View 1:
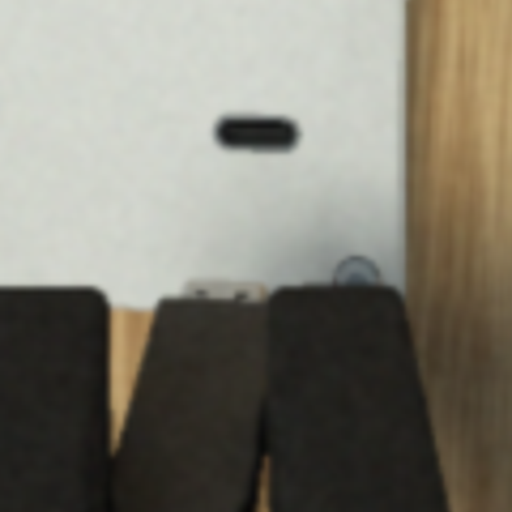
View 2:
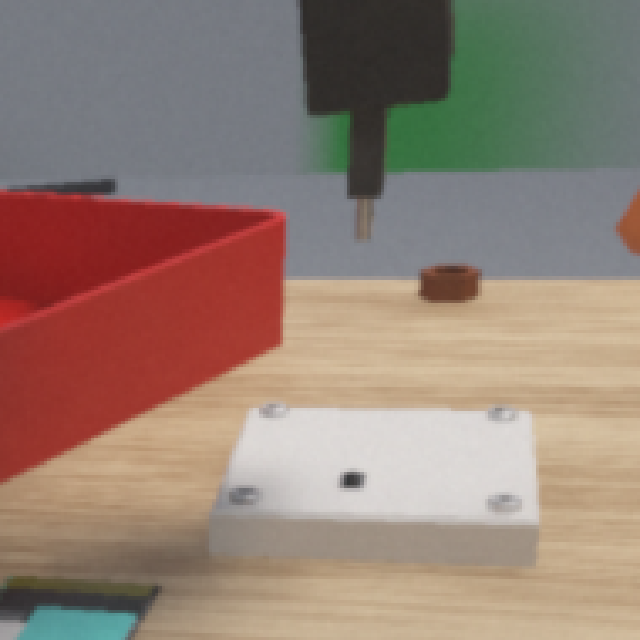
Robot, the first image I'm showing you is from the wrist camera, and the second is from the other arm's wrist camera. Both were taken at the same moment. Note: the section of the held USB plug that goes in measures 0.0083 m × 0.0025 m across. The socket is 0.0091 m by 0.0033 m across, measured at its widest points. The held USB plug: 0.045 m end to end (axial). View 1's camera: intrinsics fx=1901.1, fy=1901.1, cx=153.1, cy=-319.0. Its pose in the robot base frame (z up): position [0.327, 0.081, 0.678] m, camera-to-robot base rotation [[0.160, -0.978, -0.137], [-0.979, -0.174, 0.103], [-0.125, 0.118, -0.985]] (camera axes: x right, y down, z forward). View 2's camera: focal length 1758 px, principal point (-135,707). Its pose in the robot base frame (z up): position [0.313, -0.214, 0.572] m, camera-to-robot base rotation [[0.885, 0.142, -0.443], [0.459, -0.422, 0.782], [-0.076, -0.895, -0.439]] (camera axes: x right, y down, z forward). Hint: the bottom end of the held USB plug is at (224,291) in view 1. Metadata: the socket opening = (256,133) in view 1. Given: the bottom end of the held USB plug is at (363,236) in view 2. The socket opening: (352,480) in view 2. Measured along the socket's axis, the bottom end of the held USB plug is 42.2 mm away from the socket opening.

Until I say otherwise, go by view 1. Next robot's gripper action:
It's lined up and straight, so slide it straight in.
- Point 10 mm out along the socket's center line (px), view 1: (250,165)
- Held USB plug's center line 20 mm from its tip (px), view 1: (203,395)
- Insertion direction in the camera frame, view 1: [0.12, -0.12, 0.99]
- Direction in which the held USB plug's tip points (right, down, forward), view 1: [0.12, -0.12, 0.99]
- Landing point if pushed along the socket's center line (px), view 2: (351,480)
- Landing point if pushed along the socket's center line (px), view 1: (256,133)
